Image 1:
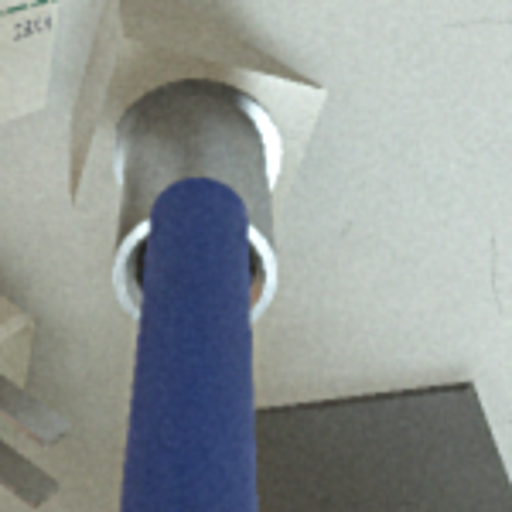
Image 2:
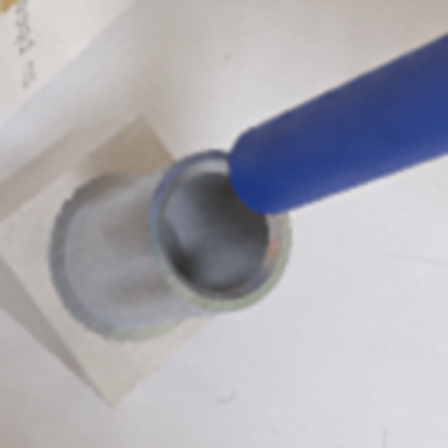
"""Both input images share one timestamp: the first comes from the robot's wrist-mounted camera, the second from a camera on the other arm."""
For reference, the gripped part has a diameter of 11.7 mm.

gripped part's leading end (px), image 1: (199, 219)
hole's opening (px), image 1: (194, 276)
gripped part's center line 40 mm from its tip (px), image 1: (189, 467)
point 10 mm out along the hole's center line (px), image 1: (194, 330)
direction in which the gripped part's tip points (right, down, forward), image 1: [0.02, -0.41, 0.91]
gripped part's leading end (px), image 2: (268, 169)
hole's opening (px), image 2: (221, 229)
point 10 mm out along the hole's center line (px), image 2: (260, 219)
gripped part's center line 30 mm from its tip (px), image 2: (404, 113)
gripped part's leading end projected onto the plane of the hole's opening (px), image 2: (261, 172)
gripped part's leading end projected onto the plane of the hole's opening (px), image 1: (199, 211)

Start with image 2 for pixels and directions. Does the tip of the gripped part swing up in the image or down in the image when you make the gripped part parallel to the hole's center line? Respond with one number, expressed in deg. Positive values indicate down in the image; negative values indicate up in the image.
-2

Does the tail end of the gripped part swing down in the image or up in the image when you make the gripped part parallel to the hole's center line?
down

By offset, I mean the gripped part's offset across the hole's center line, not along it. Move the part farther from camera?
No

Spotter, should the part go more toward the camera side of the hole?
Yes
